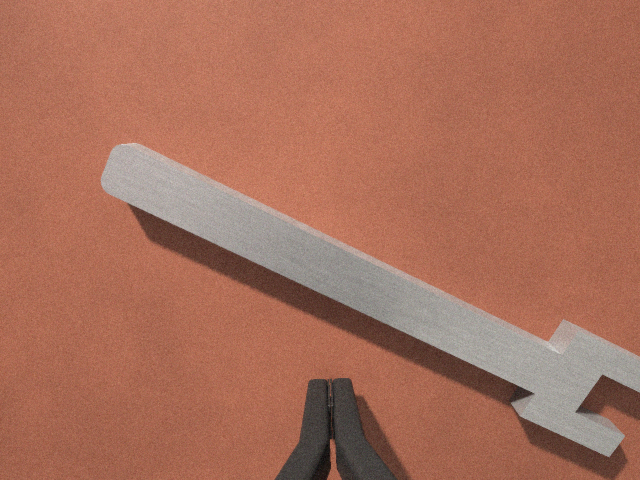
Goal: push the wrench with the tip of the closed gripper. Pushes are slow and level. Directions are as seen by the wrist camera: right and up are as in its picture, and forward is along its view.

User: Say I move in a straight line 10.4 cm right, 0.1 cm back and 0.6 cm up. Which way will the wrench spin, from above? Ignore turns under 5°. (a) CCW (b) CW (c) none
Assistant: a
